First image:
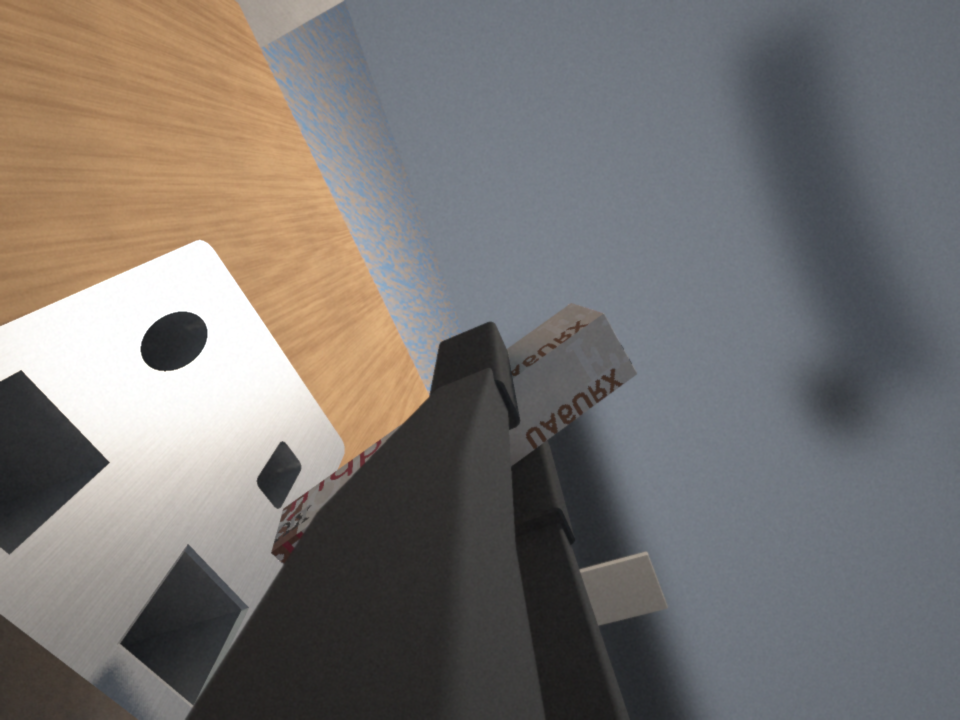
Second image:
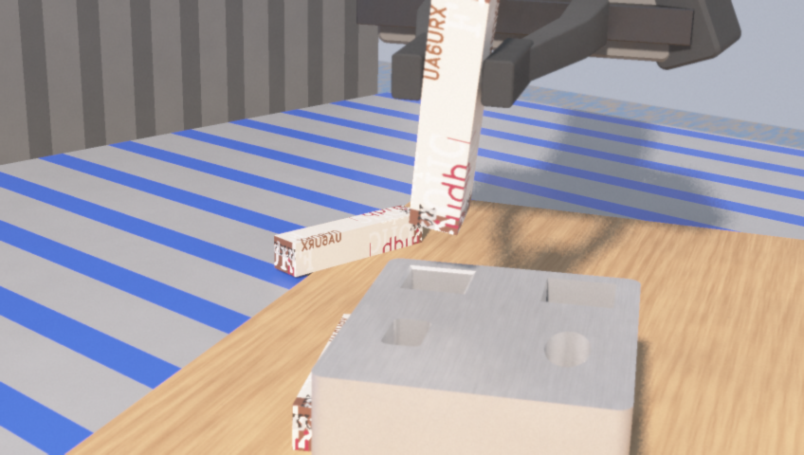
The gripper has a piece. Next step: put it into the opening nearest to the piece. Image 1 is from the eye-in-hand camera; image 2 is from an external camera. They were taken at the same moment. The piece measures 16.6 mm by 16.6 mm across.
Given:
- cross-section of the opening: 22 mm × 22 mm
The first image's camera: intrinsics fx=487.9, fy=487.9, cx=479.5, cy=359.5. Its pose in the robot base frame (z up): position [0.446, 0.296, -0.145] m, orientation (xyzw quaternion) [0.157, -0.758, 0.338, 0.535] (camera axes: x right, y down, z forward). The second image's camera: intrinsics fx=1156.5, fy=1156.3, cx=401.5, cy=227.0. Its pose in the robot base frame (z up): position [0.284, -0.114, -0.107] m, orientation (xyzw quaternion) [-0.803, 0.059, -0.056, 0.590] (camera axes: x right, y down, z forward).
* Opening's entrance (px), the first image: [192, 623]
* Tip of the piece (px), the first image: [301, 554]
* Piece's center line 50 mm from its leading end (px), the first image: [484, 422]
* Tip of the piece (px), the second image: [439, 215]
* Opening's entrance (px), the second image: [436, 279]
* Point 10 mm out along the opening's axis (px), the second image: [437, 251]
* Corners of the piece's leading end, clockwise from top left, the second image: [422, 196], [469, 207], [457, 235], [408, 223]
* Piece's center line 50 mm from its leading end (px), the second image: [455, 86]
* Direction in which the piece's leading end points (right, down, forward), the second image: [-0.08, 0.79, 0.61]
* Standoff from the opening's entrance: 25.8 mm
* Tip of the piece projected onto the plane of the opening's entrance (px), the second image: [437, 288]
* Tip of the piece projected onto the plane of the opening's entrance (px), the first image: [208, 583]
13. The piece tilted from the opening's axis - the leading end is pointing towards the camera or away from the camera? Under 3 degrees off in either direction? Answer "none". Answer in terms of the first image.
Towards
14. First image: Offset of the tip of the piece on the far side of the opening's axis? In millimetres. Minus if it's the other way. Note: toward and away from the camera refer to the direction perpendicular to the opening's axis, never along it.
5.3
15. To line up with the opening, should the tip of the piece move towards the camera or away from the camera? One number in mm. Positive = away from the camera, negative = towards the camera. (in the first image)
-5.3
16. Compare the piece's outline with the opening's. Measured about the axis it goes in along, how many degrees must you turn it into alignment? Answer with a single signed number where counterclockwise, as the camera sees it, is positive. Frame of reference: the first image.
+4 degrees
